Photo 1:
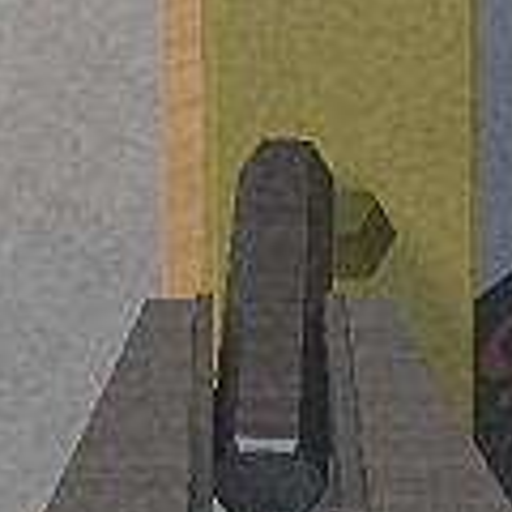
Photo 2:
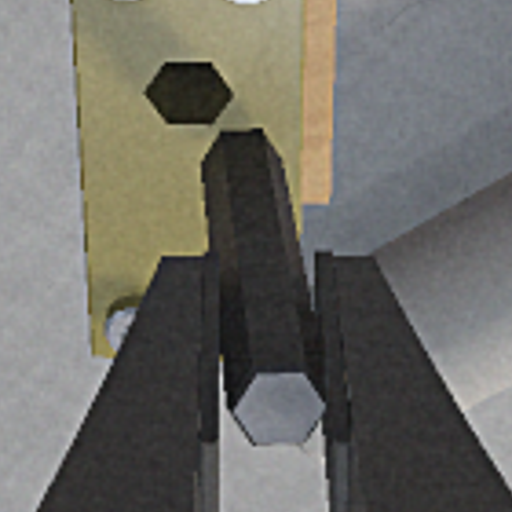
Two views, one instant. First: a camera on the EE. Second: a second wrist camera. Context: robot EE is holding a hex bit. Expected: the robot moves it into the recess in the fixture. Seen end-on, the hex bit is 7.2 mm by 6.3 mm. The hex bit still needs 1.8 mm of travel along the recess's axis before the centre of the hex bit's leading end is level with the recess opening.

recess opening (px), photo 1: (345, 234)
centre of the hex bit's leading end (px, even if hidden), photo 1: (286, 172)
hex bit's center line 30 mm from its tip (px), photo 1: (267, 465)
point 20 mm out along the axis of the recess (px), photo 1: (380, 359)
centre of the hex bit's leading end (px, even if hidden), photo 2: (241, 159)
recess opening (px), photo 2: (188, 93)
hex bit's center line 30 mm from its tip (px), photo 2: (276, 389)
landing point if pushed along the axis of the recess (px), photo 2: (241, 145)
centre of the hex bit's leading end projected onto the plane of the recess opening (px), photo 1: (284, 164)
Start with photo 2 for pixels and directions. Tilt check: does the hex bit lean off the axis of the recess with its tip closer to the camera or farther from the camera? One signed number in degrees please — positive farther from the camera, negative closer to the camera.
+13
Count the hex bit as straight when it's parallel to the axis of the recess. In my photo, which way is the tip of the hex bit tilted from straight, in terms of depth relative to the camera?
Away from the camera
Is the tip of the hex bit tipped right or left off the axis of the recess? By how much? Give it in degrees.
left, 6 deg
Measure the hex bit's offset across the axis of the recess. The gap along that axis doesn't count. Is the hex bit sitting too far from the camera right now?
Yes
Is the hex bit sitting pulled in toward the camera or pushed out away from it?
Pushed out away from the camera, 5.3 mm.
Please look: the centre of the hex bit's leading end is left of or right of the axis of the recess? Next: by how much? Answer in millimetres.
right, 5.0 mm
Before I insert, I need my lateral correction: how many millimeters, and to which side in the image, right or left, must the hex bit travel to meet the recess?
5.0 mm, left
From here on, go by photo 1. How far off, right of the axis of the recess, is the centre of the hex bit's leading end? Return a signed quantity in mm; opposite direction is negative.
-3.1
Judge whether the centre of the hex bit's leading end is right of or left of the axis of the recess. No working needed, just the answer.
left
